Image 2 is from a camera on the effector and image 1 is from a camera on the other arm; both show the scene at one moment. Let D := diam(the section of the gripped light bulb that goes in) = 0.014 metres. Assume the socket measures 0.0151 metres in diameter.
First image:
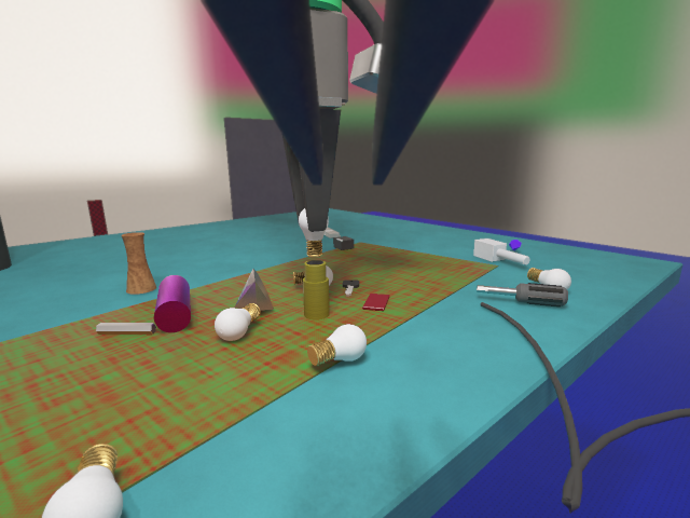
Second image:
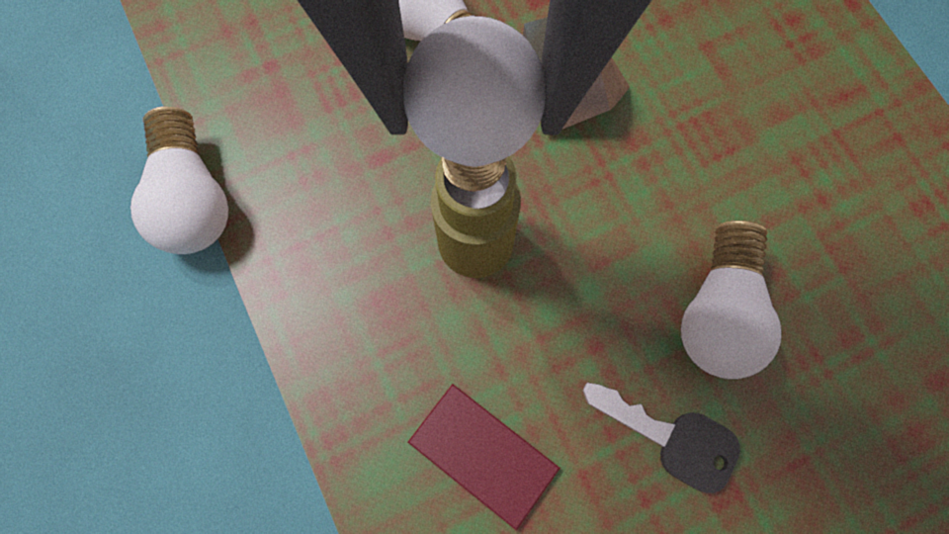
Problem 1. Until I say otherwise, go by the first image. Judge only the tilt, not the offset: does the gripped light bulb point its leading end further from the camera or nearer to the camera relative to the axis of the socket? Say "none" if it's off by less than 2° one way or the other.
none
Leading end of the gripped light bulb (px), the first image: (314, 254)
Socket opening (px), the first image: (315, 262)
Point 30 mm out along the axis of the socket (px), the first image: (314, 228)
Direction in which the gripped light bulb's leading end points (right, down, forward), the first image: [0.01, 0.96, 0.27]
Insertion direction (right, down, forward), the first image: [0.01, 0.96, 0.27]
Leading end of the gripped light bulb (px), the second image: (474, 163)
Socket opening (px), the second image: (476, 177)
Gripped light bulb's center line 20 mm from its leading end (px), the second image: (474, 119)
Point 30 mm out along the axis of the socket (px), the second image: (476, 112)
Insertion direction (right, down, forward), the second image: [0.00, 0.27, 0.96]
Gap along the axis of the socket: 7 mm
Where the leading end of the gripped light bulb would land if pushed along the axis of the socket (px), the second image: (474, 176)
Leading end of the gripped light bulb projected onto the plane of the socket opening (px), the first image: (315, 262)
